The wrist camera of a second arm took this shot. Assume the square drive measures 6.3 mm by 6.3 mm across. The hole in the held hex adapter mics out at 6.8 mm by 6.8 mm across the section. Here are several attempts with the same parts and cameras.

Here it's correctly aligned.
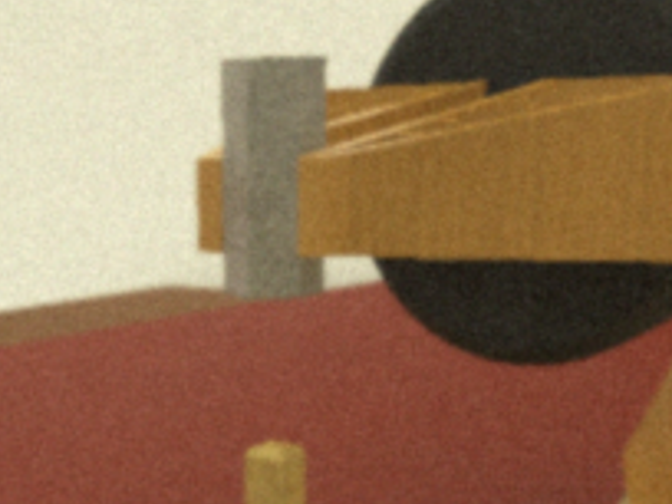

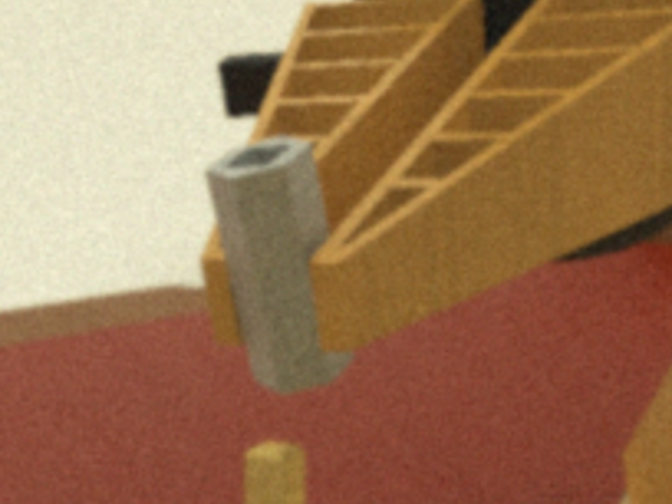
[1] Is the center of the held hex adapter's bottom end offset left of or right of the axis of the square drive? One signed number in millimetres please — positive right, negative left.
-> +4.0
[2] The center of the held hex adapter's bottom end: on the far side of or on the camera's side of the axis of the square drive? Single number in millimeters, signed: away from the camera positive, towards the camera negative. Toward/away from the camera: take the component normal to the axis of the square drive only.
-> -3.4
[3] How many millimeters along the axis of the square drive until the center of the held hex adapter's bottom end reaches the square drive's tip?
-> 11.0 mm
